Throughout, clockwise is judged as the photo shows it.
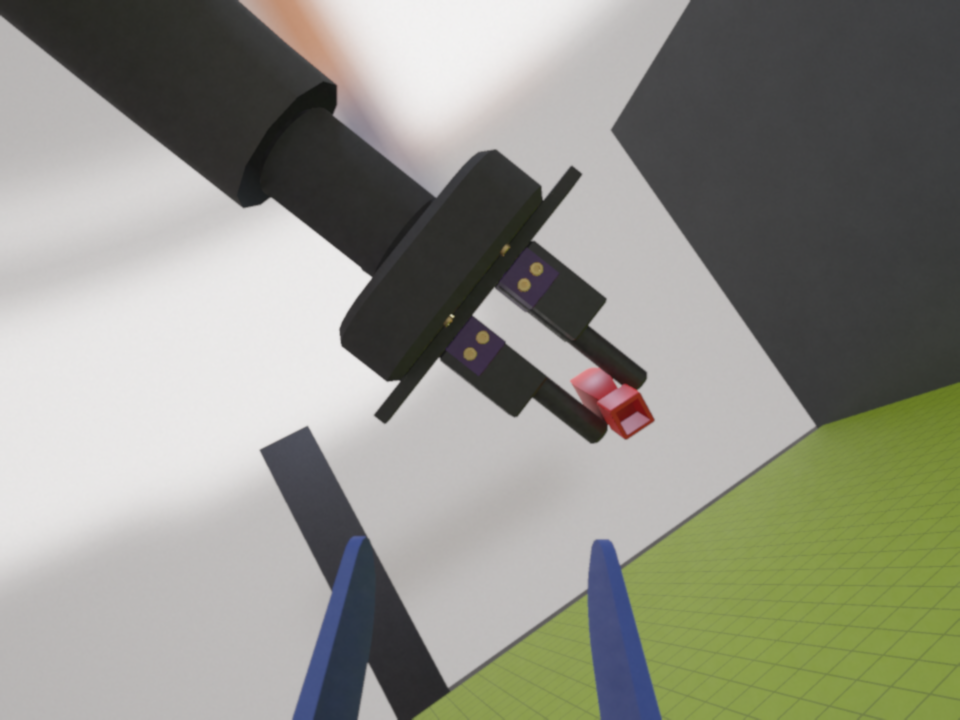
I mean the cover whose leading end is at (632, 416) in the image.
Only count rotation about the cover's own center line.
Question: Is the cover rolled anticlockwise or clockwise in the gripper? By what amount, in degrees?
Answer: clockwise, 19°
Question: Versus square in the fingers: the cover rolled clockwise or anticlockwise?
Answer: clockwise
